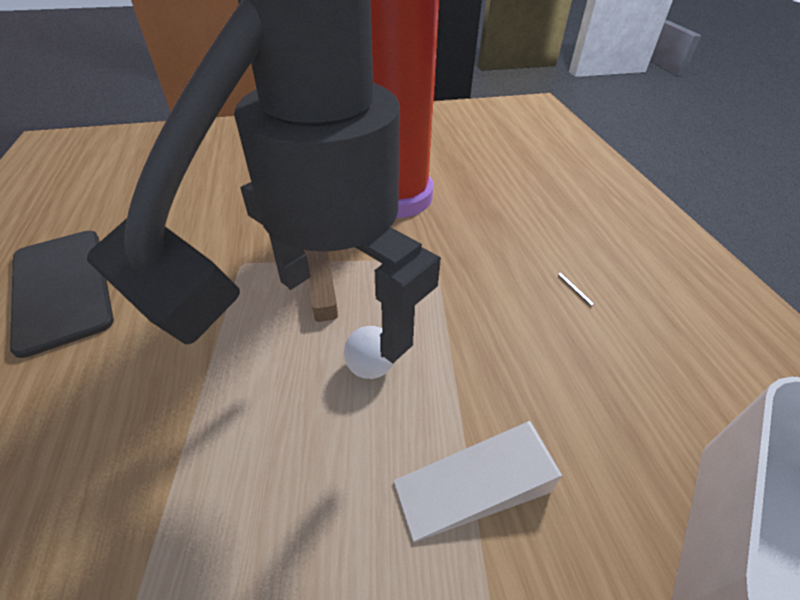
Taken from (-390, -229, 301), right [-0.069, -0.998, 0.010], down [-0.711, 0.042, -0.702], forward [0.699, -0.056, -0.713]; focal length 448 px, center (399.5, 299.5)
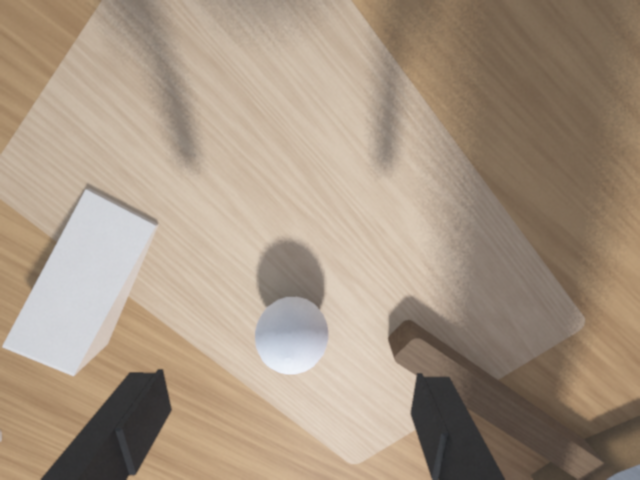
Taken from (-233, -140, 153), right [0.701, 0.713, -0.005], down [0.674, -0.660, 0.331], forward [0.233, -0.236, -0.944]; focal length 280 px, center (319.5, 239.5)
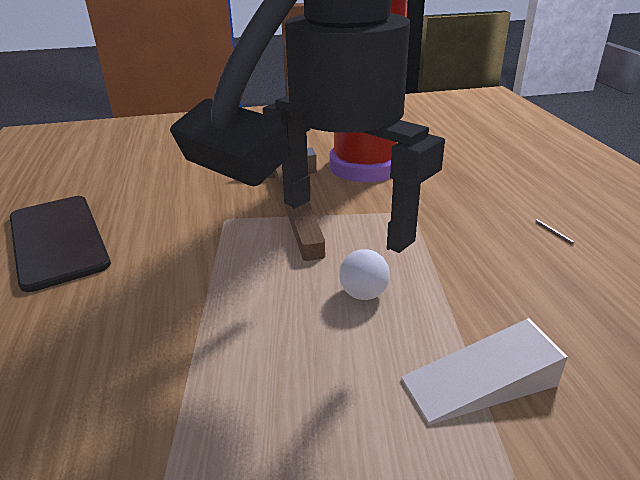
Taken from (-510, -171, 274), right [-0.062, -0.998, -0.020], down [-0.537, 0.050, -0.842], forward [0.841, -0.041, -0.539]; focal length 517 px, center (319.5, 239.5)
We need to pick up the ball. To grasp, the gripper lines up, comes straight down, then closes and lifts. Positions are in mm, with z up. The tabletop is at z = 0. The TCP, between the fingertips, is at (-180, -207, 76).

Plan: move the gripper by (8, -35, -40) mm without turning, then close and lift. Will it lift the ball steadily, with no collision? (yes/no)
no

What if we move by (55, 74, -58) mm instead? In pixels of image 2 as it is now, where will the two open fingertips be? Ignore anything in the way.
(388, 283) and (552, 285)

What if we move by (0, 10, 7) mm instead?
(174, 391) and (442, 395)
